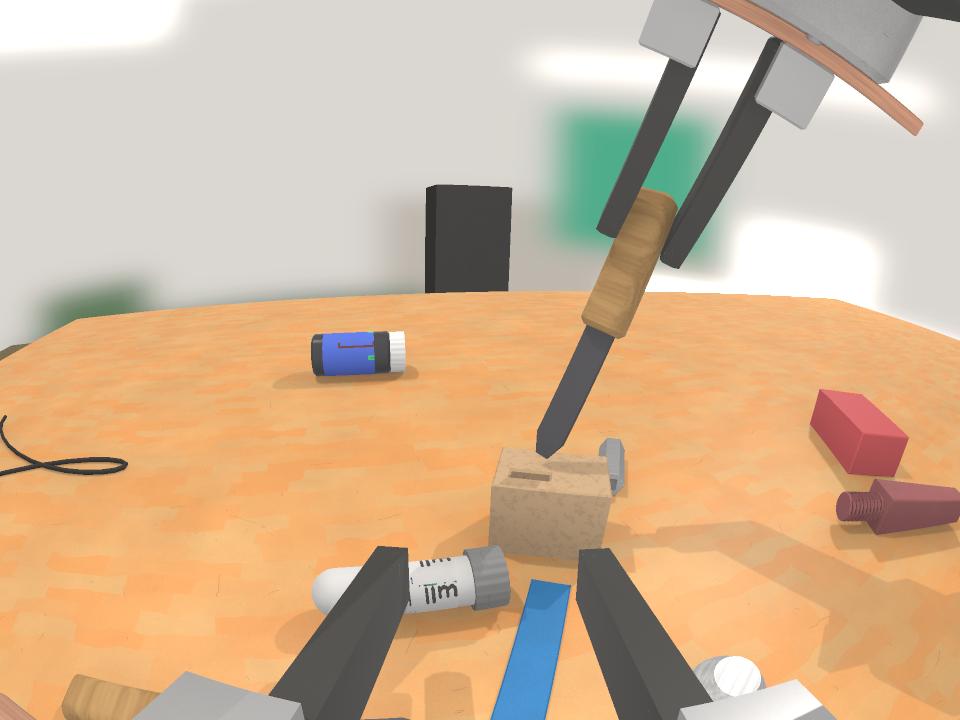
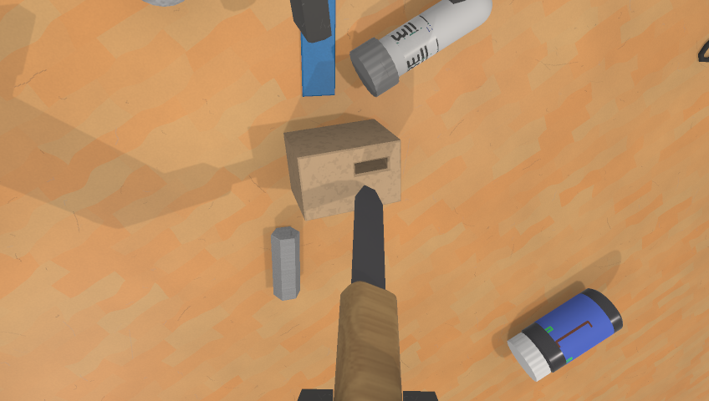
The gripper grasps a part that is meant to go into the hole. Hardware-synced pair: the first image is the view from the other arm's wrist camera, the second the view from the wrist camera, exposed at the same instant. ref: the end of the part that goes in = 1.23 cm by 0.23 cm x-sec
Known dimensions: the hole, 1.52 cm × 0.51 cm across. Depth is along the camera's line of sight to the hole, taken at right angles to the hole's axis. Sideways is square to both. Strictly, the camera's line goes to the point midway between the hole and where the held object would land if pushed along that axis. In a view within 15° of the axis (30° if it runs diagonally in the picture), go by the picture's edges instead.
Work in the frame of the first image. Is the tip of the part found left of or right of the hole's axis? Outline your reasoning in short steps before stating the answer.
Tip at (541, 455), hole at (530, 474)
Gap along the axis ≈ 4.9 mm
Pushed straight in, it lands at (540, 465)
Its miss has a component of 9.1 px right
Scale that way ≈ 2.51 px/mm
Offset = 9.1 / 2.51 = 3.6 mm
So: Right
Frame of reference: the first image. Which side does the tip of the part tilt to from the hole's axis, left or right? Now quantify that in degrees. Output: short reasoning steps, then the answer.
Tip at (541, 455)
50 mm back along its center line: (596, 341)
If it were straight, that would be at (552, 334)
The difference has a component of 46.0 px right
At about 2.66 px/mm, that's 46.0 / 2.66 = 17.3 mm
Its tail end leans asin(17.3 / 50) = 20° that way, so its tip points left
So: Left, 20 deg
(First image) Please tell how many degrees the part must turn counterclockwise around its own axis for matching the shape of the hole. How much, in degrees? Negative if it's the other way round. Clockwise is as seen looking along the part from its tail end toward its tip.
+31
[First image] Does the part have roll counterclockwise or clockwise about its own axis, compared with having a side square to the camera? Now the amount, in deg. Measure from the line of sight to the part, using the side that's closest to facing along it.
Clockwise, 24 deg
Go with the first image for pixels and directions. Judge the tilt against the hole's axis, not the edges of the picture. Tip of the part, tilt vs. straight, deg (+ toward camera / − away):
14°
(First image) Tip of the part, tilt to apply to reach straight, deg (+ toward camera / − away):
-14°
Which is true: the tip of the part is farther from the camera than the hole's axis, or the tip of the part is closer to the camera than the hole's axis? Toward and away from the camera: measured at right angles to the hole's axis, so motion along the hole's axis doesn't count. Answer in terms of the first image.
Farther
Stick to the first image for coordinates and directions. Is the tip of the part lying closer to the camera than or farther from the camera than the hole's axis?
Farther
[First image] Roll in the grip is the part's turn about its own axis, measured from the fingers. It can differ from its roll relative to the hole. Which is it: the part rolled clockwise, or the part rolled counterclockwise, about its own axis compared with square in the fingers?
Clockwise
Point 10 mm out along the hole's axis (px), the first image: (532, 452)
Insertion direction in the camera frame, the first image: [-0.03, 0.95, 0.32]
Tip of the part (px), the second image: (369, 188)
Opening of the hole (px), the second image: (372, 166)
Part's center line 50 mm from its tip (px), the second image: (368, 282)
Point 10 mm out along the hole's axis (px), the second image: (380, 175)
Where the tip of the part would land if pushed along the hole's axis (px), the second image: (365, 183)
